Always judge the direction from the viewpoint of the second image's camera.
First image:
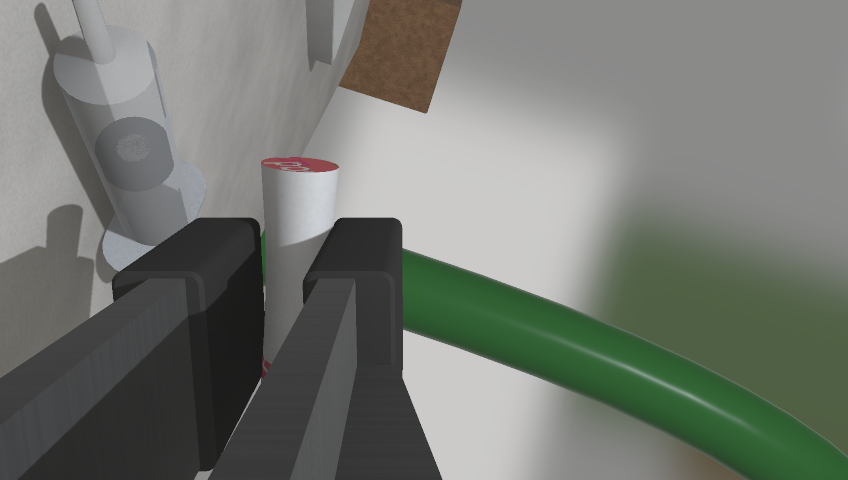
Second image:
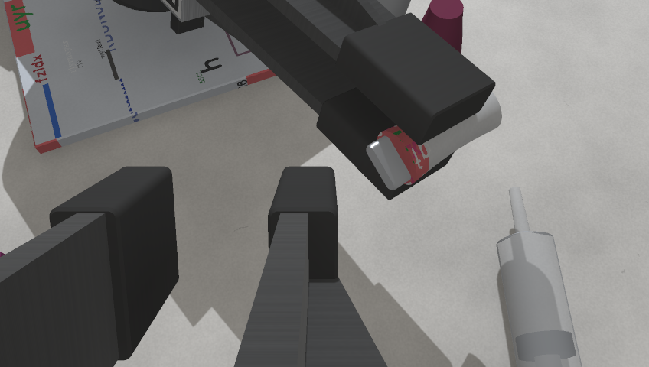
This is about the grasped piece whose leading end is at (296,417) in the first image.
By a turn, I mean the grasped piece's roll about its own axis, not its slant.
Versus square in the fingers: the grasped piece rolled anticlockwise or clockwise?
clockwise

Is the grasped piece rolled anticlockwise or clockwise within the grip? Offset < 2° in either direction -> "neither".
clockwise
